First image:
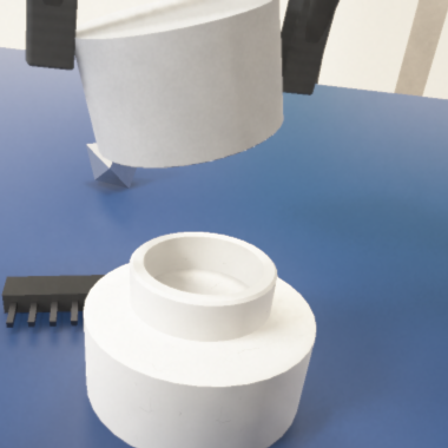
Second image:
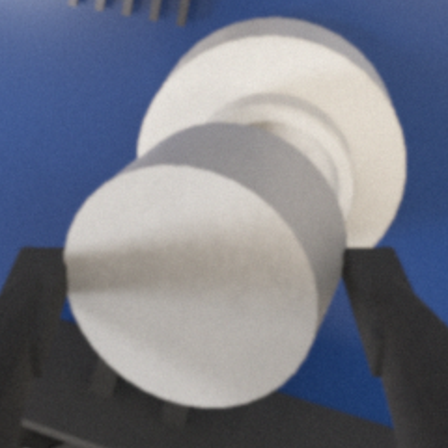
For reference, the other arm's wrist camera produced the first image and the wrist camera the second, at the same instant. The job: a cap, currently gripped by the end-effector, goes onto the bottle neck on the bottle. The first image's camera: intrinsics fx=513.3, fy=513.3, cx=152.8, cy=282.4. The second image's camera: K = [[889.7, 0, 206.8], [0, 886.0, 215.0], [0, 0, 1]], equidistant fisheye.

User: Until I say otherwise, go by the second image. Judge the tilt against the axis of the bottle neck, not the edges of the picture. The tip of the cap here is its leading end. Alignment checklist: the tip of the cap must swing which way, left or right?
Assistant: left
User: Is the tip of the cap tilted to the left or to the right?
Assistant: The tip is tilted to the right.
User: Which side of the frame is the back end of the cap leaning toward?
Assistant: Left
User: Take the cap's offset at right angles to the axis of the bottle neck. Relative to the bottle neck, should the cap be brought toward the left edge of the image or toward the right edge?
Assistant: It should be brought toward the right edge.
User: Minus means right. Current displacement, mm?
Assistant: 7 mm
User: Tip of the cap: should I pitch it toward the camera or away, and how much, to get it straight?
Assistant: Away, 2°
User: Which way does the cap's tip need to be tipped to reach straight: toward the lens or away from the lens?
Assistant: Away from the lens, by 2°.
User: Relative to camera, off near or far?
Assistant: Near
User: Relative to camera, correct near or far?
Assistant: Far
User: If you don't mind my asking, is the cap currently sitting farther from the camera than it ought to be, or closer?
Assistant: closer
